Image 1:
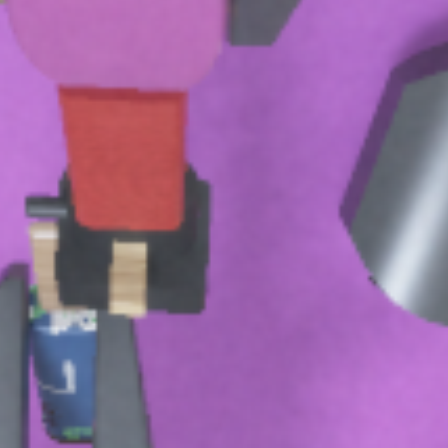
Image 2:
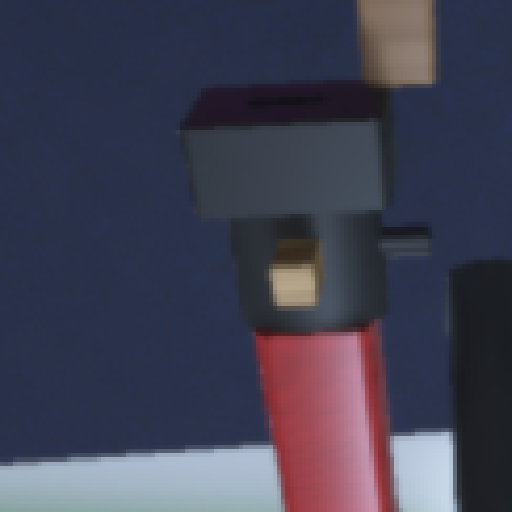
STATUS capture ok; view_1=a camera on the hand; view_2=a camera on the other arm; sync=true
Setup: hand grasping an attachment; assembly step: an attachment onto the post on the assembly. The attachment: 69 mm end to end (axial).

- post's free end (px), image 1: (55, 229)
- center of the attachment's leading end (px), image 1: (134, 260)
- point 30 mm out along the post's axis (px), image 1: (42, 103)
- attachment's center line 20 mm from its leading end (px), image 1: (130, 183)
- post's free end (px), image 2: (399, 83)
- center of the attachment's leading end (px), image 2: (288, 100)
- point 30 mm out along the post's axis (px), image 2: (413, 383)
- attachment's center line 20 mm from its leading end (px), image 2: (316, 310)
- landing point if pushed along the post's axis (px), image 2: (287, 94)
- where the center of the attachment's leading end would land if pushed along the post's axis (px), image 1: (134, 261)
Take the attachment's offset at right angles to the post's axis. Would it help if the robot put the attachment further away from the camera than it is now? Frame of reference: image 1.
Yes
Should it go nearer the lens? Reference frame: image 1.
No
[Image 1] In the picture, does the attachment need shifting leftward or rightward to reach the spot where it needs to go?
It needs shifting leftward.
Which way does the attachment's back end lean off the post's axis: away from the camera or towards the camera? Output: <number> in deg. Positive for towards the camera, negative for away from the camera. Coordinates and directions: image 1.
-1.2
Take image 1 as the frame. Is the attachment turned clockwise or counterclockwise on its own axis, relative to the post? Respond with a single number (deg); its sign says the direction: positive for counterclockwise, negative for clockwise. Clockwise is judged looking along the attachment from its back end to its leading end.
-1.2
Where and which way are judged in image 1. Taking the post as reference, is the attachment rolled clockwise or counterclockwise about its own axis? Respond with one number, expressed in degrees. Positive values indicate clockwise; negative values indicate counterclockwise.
1.2
